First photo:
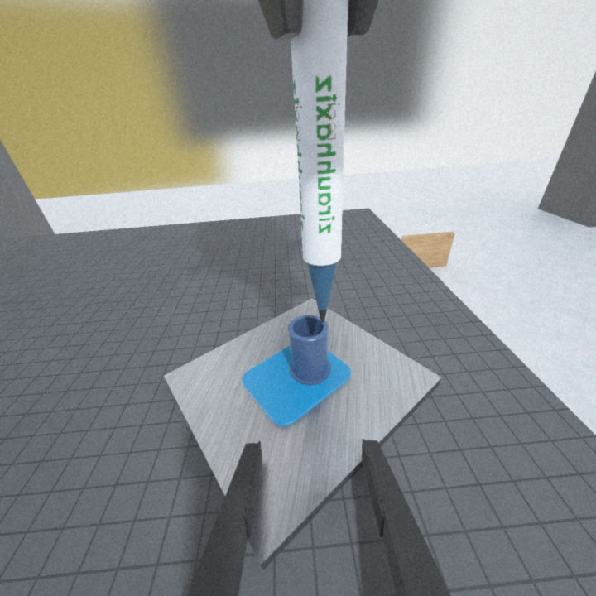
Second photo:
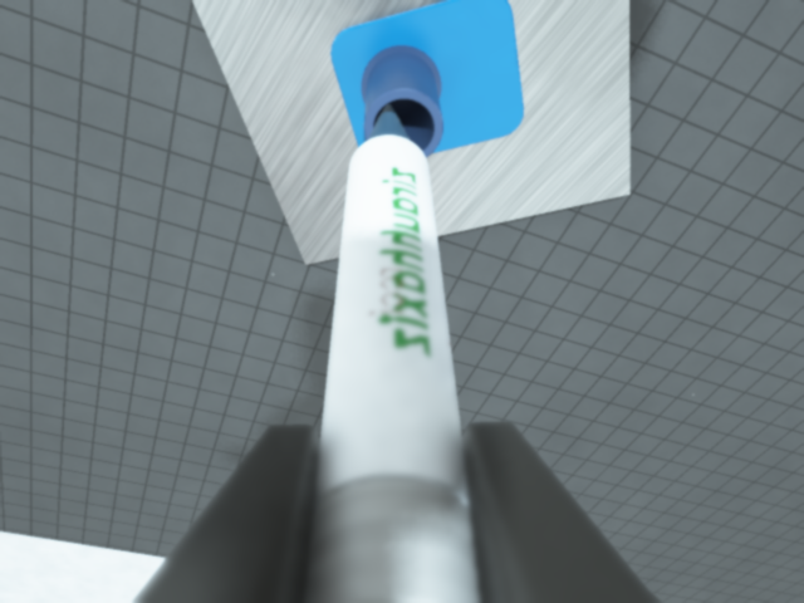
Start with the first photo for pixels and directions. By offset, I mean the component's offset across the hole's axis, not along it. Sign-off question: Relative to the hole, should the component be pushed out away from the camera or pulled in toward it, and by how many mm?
Out away from the camera, 7.3 mm
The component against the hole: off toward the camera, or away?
toward the camera
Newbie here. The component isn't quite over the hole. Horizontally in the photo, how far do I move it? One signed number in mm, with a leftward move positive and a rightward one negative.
+8.9 mm
